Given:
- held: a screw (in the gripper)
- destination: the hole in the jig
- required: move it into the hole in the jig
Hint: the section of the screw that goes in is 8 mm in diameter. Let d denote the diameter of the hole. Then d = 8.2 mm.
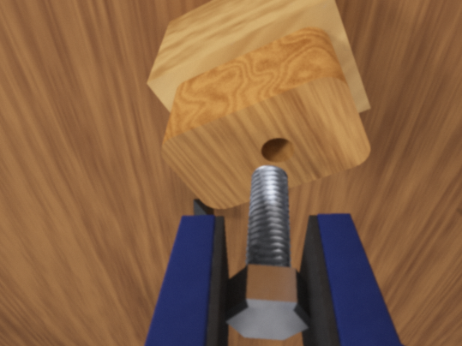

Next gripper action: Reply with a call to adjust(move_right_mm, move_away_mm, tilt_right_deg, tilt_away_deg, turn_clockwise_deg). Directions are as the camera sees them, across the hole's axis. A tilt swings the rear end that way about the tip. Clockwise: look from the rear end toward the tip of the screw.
adjust(2.3, 3.6, 4, 0, 0)

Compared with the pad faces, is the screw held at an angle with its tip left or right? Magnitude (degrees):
Right, 4 degrees

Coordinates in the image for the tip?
[269, 177]

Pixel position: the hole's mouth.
[277, 150]

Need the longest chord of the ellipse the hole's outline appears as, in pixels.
34 px

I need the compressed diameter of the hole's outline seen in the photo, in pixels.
24 px

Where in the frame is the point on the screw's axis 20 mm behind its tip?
[268, 262]

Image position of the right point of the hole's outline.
[294, 149]

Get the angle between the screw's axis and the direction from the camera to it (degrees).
47 degrees

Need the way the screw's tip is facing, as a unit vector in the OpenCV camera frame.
[0.04, -0.66, 0.75]

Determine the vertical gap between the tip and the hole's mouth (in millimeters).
12.0 mm

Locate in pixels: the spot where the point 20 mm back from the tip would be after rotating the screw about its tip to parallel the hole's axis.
[275, 262]

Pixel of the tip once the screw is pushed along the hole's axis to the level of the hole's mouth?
[267, 140]

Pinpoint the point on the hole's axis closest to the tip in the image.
[281, 187]
